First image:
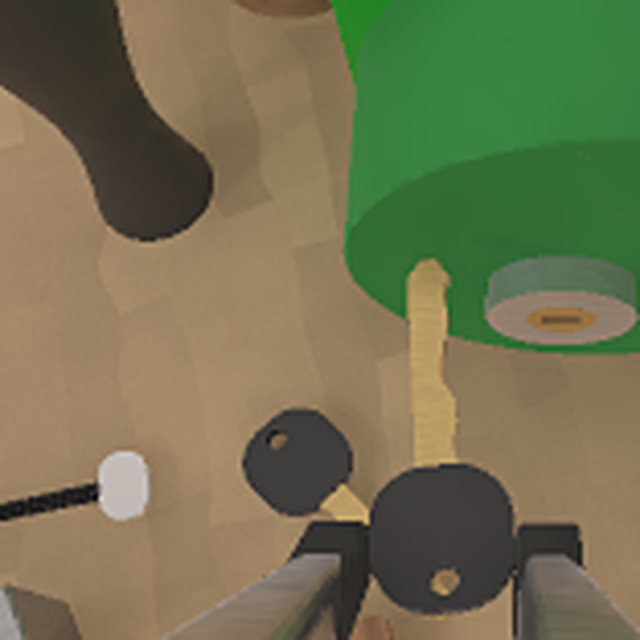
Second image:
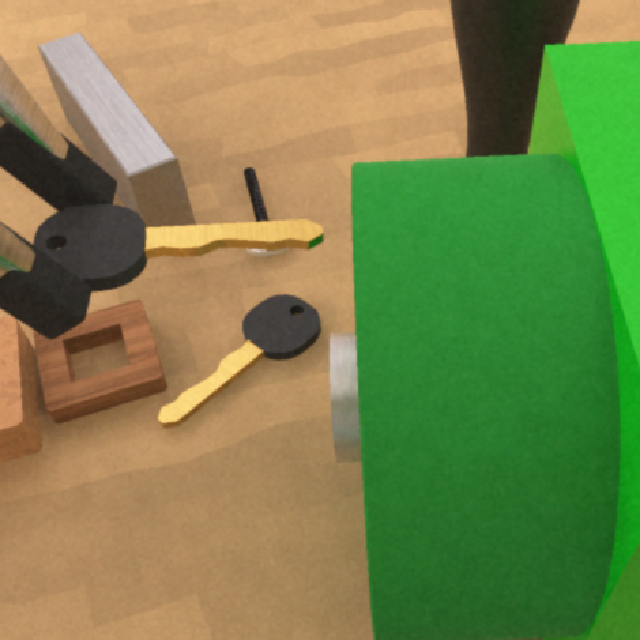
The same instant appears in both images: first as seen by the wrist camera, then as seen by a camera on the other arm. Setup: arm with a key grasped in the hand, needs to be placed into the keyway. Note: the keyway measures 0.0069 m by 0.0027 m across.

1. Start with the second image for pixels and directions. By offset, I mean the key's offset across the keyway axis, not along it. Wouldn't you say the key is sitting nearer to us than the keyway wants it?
Yes
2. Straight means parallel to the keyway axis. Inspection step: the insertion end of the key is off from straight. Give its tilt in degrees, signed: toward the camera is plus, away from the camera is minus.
-6.7°
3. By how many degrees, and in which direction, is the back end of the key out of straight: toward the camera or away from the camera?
6.7°, toward the camera
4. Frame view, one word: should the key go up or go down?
down
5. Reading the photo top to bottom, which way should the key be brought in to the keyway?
Toward the bottom
